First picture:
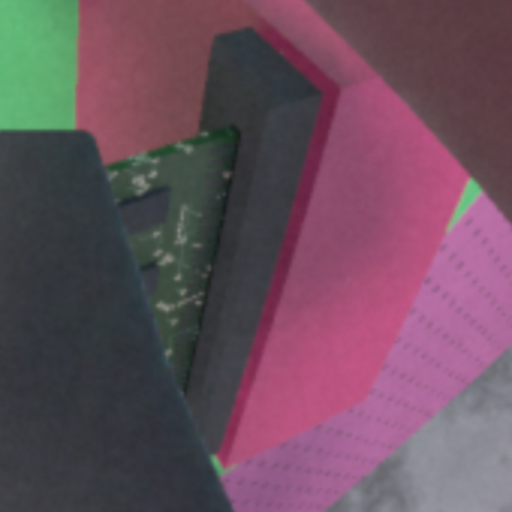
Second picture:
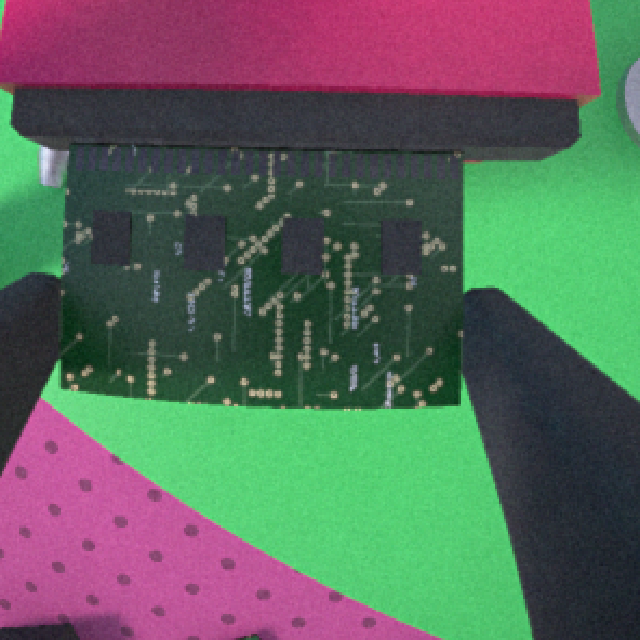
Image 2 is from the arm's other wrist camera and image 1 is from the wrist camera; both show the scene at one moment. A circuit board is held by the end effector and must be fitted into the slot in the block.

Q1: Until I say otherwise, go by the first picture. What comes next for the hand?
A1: It's lined up and straight, so push it straight in.
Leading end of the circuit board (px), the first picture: [204, 282]
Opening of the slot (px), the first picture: [205, 283]
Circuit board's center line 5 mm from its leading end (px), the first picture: [176, 294]
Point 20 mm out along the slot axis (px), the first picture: [86, 330]
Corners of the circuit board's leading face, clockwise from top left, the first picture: [231, 130], [238, 138], [184, 393], [179, 387]
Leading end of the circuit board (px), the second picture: [262, 149]
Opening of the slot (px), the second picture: [263, 148]
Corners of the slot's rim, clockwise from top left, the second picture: [71, 142], [463, 150], [460, 153], [76, 144]
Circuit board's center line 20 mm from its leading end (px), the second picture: [258, 286]
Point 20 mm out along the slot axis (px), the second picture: [259, 285]
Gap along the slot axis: 0.02 cm
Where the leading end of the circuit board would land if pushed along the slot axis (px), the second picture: [262, 148]
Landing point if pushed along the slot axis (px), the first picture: [205, 282]
